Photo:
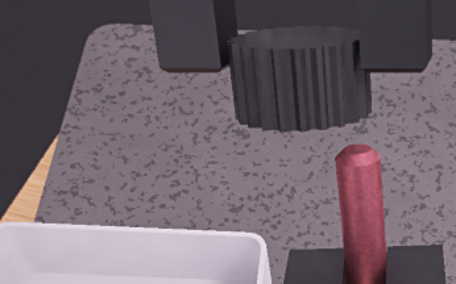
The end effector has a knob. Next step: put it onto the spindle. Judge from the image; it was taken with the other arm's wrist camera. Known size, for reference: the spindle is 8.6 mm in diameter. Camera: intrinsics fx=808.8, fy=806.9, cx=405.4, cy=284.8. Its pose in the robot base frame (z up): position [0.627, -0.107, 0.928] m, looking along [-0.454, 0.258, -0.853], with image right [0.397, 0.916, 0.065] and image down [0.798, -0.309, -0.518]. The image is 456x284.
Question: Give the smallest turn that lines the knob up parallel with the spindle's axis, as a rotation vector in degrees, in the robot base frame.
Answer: [3, 5, 1]
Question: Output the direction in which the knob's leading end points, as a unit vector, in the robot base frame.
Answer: [0.52, -0.14, -0.84]
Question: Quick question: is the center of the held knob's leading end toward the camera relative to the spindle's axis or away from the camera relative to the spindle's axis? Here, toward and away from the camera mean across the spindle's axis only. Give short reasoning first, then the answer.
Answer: Leading end at (304, 113), spindle at (356, 149)
Gap along the axis ≈ 5.4 mm
Pushed straight on, it lands at (307, 140)
Its miss has a component of 12.4 px away from the camera
Scale that way ≈ 1.98 px/mm
Offset = 12.4 / 1.98 = 6.3 mm
So: Away
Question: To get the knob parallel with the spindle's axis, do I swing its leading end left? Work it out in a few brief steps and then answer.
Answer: Leading end at (304, 113)
10 mm back along its center line: (300, 60)
If it were straight, that would be at (298, 61)
The difference has a component of 1.7 px right
At about 5.48 px/mm, that's 1.7 / 5.48 = 0.3 mm
Its back end leans asin(0.3 / 10) = 2° that way, so its leading end points left
So: No
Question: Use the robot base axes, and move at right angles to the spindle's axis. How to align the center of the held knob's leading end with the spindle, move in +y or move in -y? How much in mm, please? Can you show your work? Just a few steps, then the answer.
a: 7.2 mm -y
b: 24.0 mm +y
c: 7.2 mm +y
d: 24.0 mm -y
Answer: Move right ≈ 9.2 mm, along [0.28, 0.96, 0.05]
Move away from the camera ≈ -6.2 mm, along [-0.85, 0.27, -0.46]
y: 9.2 × 0.96 + -6.2 × 0.27 = 7.2 mm
So: c
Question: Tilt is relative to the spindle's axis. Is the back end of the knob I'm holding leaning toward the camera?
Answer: No.
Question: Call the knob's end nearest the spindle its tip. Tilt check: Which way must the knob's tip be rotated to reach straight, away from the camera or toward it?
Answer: The tip must be rotated 6° away from the camera.
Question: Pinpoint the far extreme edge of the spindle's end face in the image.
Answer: (356, 143)
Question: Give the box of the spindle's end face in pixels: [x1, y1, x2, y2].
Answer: [343, 143, 370, 154]
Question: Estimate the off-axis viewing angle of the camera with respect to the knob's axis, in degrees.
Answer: 76
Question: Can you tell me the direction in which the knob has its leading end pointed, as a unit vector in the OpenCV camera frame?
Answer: [0.02, 0.90, 0.44]
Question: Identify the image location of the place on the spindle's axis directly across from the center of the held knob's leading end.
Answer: (354, 121)
